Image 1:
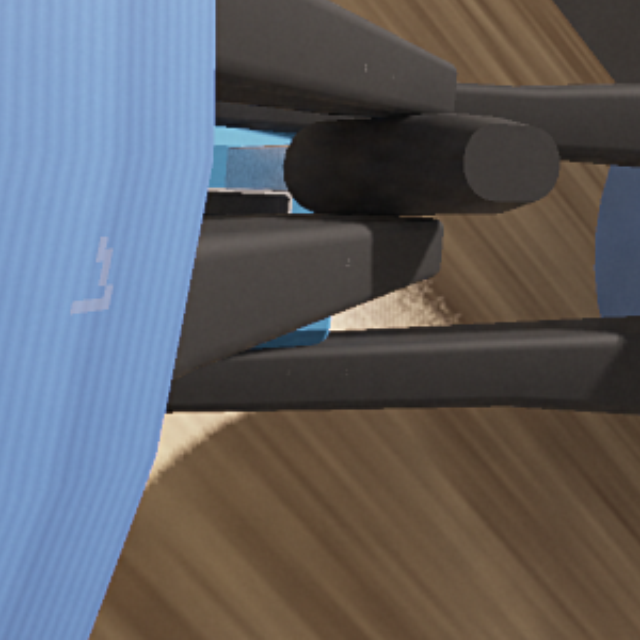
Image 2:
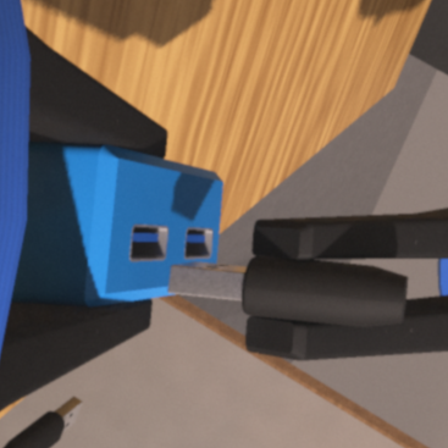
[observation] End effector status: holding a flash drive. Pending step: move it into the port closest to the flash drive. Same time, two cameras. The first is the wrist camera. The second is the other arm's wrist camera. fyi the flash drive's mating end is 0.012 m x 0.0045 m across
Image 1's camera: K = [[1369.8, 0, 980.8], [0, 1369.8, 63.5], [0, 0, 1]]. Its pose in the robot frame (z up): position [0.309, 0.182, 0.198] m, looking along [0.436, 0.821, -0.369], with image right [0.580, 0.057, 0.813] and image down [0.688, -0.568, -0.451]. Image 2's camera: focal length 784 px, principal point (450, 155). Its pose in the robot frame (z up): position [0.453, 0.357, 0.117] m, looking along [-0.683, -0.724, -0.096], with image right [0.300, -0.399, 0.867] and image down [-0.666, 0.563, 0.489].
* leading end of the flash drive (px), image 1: (279, 170)
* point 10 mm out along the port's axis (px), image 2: (208, 246)
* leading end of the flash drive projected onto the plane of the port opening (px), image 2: (146, 274)
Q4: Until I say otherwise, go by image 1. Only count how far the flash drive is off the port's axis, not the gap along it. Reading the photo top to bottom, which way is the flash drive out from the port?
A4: Toward the top
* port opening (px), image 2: (149, 243)
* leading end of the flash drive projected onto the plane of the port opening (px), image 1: (243, 168)
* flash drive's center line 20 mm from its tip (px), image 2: (301, 288)
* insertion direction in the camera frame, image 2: [-1.00, -0.04, 0.08]
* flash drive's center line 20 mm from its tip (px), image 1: (397, 166)
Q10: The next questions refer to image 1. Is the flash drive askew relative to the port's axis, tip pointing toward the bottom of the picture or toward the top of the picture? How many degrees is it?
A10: 3° down
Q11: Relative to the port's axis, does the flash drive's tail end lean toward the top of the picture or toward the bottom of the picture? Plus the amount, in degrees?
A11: 3° up
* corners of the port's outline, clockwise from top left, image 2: (133, 226), (167, 228), (164, 258), (130, 259)
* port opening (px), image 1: (235, 216)
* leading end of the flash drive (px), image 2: (181, 276)
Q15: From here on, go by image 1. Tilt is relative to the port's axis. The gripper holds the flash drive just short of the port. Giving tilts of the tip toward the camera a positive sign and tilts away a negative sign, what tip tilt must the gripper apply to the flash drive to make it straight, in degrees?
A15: +5°
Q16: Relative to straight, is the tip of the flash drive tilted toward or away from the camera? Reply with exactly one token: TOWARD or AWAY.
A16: AWAY
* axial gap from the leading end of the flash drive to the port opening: 6.0 mm
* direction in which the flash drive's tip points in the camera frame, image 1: [-0.86, 0.06, 0.51]
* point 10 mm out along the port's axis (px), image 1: (296, 220)
